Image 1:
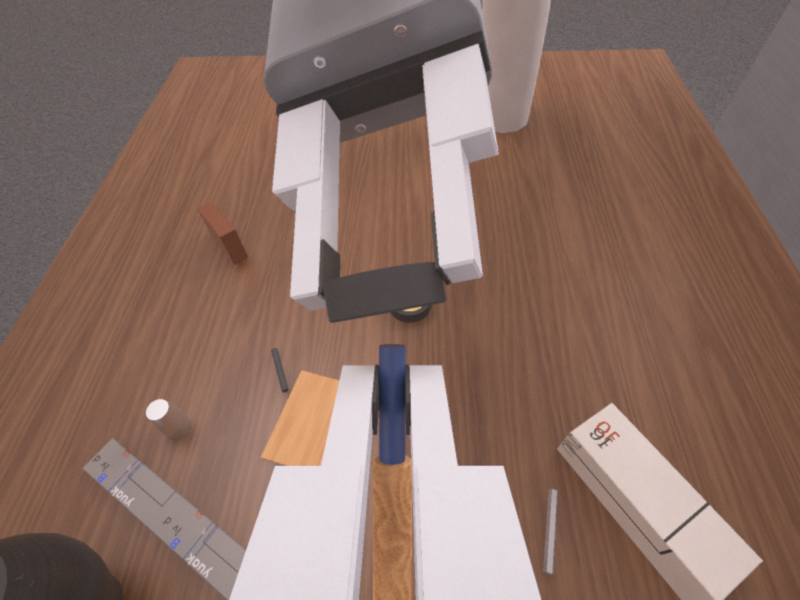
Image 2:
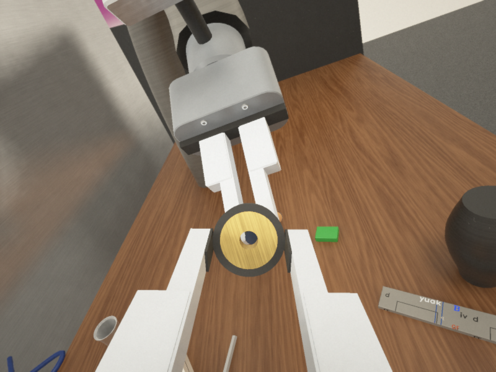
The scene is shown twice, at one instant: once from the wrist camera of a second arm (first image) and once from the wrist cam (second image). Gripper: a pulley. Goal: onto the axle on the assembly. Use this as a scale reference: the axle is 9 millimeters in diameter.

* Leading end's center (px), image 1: (388, 312)
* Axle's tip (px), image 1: (392, 345)
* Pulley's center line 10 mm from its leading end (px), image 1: (383, 283)
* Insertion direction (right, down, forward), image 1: [0.00, 1.00, 0.04]
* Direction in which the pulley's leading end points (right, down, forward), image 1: [0.18, 0.98, -0.02]
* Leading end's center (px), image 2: (249, 236)
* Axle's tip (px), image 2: (252, 237)
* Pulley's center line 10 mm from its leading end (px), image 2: (248, 239)
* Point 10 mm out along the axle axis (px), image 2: (248, 240)
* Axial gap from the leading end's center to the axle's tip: 11.4 mm
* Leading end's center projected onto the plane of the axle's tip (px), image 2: (252, 233)
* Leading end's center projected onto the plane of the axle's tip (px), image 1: (388, 346)
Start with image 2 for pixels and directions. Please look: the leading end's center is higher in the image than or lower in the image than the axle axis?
Higher
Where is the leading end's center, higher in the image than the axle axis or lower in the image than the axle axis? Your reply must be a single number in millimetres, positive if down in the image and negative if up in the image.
-2.4
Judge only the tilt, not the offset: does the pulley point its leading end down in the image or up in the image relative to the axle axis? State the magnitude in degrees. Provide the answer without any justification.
0.1 deg up
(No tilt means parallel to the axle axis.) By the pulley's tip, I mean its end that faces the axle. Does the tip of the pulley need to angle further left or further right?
Further right
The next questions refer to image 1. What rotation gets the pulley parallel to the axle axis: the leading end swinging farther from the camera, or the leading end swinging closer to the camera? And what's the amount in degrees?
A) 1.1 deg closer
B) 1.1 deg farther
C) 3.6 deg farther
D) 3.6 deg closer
C
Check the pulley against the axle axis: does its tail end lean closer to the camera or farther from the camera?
Farther
